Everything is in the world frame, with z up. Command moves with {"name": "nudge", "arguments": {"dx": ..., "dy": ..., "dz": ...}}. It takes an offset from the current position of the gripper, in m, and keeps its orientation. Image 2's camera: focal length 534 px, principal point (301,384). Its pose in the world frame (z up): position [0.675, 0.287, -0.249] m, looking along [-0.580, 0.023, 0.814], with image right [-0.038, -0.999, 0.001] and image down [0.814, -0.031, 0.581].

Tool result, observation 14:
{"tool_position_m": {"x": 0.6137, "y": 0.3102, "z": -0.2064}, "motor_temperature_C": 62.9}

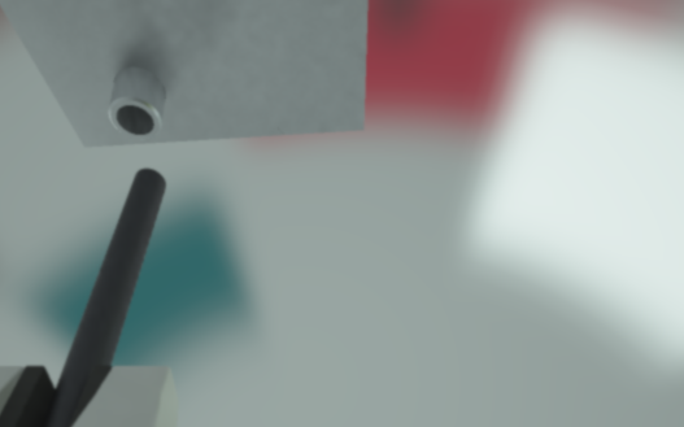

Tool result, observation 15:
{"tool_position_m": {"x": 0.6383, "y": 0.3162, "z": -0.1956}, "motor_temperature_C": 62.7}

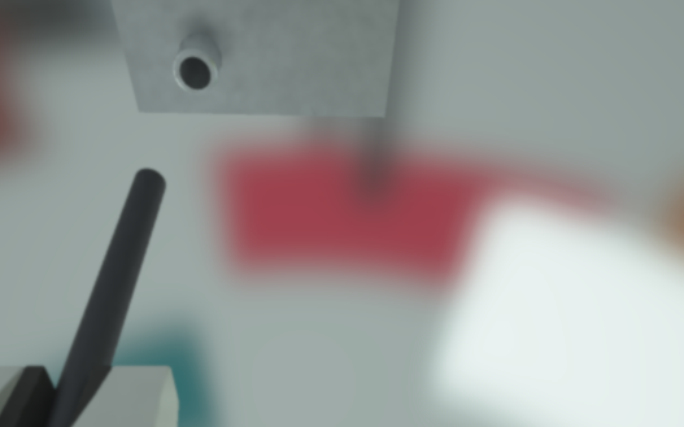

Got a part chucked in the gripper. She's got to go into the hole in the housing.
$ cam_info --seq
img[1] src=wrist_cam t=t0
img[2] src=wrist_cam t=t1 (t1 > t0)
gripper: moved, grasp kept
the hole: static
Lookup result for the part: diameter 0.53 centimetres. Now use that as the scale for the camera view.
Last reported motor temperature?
62.7 C

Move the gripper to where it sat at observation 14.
{"name": "nudge", "arguments": {"dx": -0.0246, "dy": -0.0060, "dz": -0.0108}}
